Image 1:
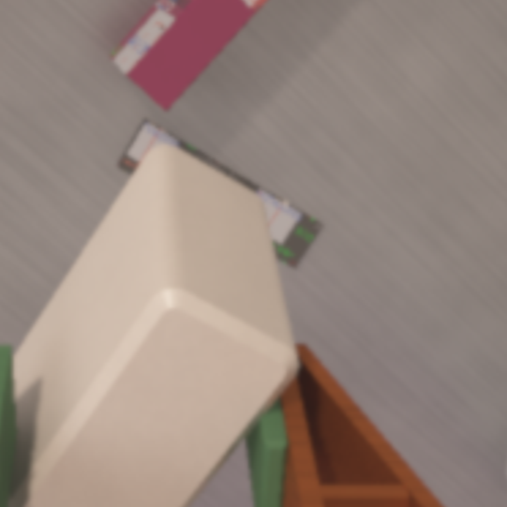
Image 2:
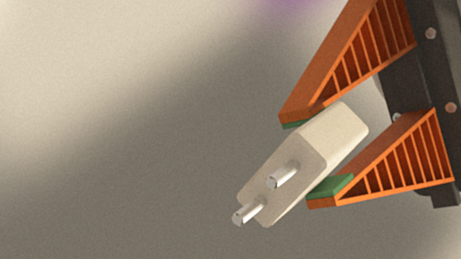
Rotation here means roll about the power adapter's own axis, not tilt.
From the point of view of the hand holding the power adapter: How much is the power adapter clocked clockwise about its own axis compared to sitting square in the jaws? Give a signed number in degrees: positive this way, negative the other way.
31

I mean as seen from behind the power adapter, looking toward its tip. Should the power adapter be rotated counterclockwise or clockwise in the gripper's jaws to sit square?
Counterclockwise

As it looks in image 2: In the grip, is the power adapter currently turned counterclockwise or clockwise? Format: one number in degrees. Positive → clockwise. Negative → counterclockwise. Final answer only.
-31

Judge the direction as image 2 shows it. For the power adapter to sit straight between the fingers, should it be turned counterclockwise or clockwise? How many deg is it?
31° clockwise

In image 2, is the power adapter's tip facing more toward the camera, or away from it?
Toward
